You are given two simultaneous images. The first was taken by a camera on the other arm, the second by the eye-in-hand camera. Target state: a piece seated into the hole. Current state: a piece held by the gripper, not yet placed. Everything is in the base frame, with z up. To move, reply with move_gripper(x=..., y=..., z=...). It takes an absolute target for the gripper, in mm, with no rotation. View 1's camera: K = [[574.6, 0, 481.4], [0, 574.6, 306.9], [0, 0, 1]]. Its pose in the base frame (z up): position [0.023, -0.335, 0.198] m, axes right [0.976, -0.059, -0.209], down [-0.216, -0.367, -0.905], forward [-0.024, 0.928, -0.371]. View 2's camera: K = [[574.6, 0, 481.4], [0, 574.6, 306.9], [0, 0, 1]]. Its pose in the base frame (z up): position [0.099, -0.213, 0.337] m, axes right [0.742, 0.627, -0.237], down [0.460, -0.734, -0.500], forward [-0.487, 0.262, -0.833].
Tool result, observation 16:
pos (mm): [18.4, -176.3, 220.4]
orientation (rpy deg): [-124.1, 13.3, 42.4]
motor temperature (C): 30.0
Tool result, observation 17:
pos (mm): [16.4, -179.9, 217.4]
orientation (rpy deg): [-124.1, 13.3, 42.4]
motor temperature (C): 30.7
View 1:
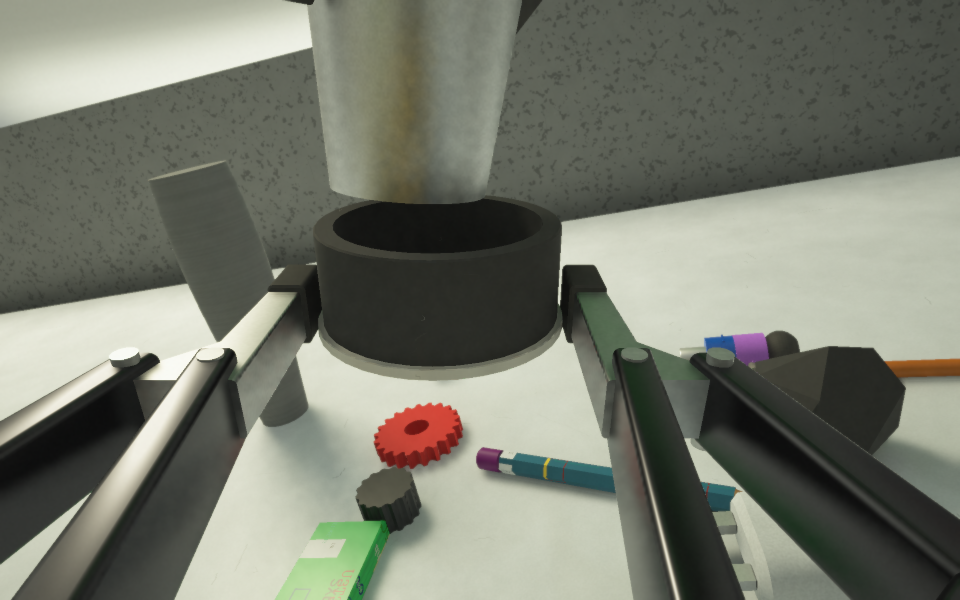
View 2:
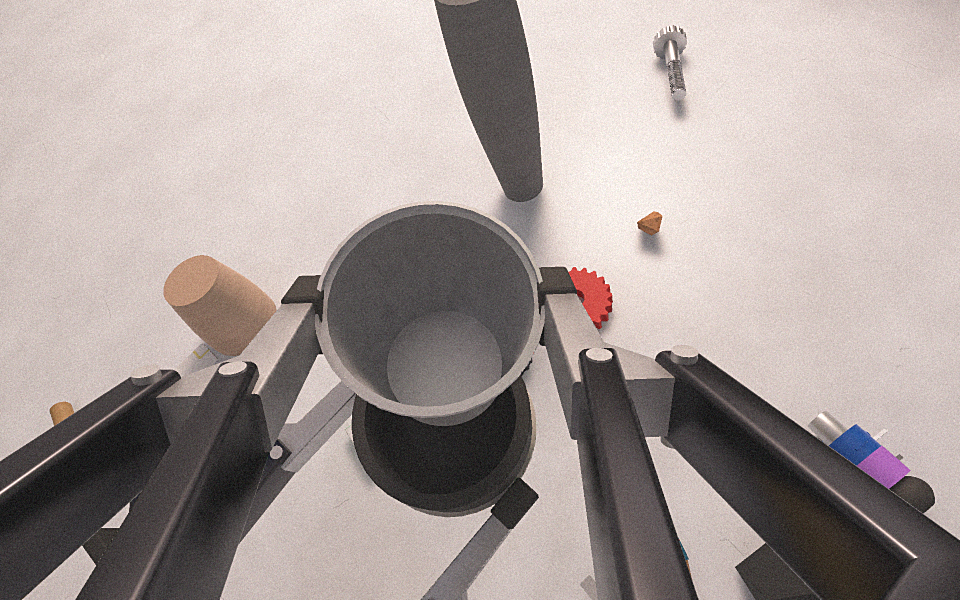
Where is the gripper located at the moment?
[16.4, -179.9, 217.4]
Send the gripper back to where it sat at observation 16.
move_gripper(x=18.4, y=-176.3, z=220.4)
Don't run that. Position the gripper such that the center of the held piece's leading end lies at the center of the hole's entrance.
move_gripper(x=22.9, y=-192.6, z=210.7)
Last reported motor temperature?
30.7 C
